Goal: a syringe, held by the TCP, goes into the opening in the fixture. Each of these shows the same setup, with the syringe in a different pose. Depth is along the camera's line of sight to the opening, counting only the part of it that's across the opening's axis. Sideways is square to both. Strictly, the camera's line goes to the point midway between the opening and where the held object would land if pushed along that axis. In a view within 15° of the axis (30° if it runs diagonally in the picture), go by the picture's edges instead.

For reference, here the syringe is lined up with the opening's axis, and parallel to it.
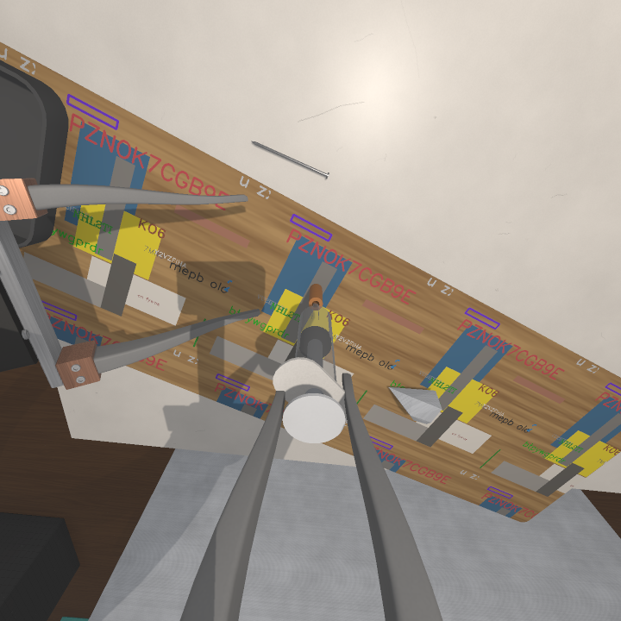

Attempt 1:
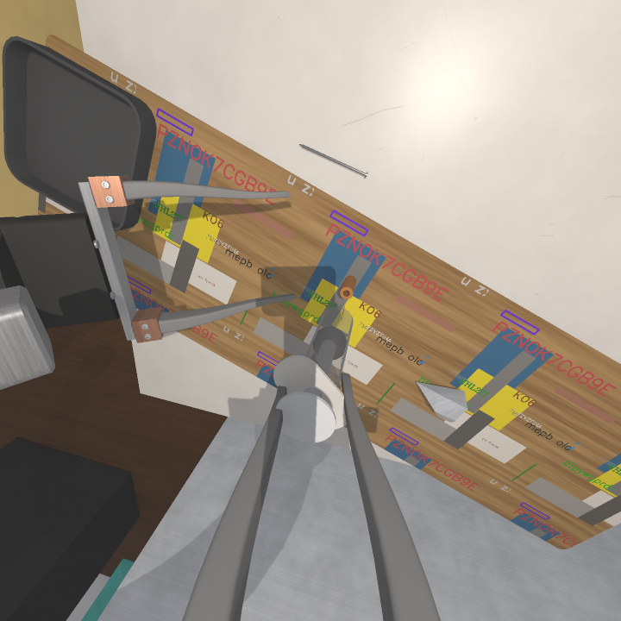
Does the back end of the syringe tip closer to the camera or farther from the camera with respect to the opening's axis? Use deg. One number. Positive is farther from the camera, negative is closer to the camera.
0

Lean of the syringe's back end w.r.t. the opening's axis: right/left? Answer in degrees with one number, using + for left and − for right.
0

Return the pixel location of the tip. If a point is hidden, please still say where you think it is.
(342, 306)

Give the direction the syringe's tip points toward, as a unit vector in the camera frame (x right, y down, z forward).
[0.22, -0.41, 0.89]

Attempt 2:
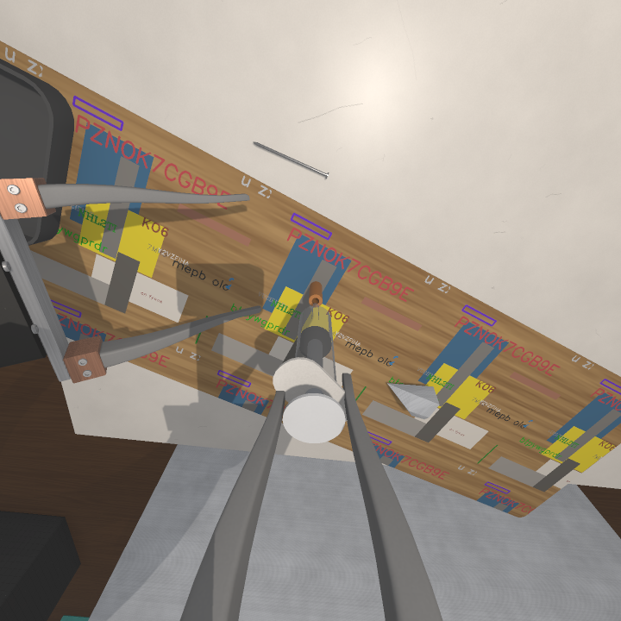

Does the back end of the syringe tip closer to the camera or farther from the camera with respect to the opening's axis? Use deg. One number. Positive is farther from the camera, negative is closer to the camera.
0

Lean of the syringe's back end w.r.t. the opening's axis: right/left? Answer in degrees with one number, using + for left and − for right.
0

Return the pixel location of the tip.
(315, 305)

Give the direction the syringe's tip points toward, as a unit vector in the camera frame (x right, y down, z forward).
[0.02, -0.42, 0.91]

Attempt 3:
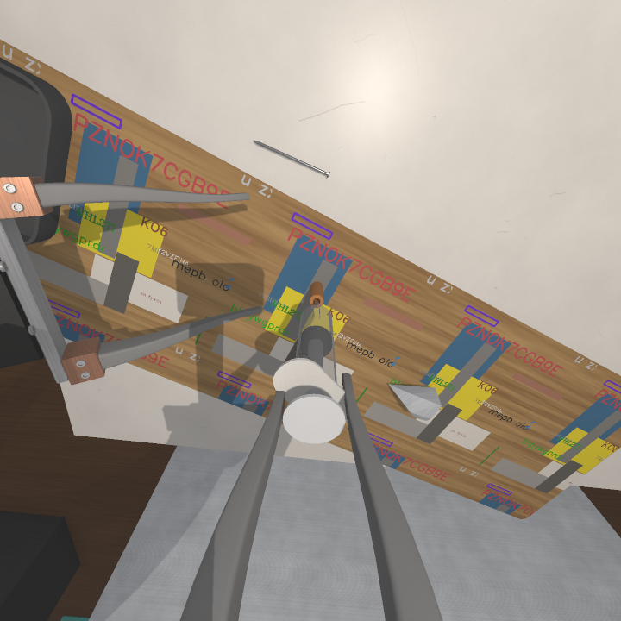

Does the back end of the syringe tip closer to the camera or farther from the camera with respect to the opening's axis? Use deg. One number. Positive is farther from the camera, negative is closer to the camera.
1

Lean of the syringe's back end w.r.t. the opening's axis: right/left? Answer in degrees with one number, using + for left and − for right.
0

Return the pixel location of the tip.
(316, 304)

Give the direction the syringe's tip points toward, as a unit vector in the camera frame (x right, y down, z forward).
[0.03, -0.43, 0.90]

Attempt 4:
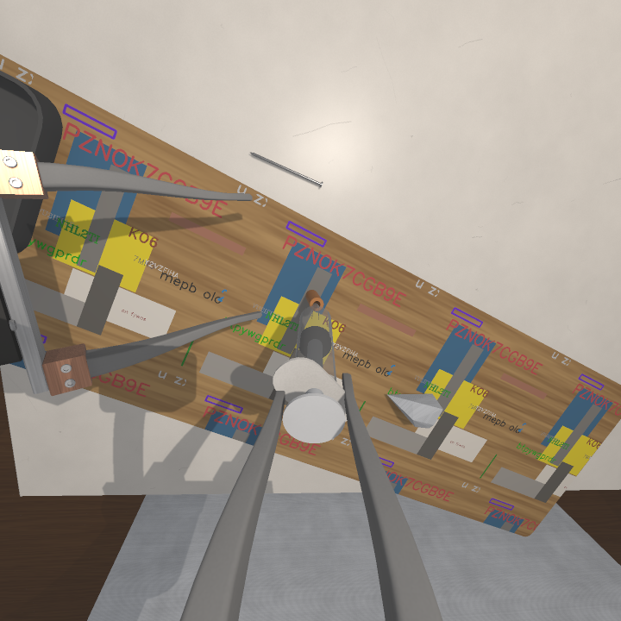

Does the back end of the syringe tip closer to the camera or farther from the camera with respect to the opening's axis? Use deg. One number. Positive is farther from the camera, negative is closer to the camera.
5

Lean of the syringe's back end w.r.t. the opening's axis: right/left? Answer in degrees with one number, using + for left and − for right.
12

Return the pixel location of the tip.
(315, 305)

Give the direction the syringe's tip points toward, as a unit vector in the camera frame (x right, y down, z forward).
[0.02, -0.42, 0.91]
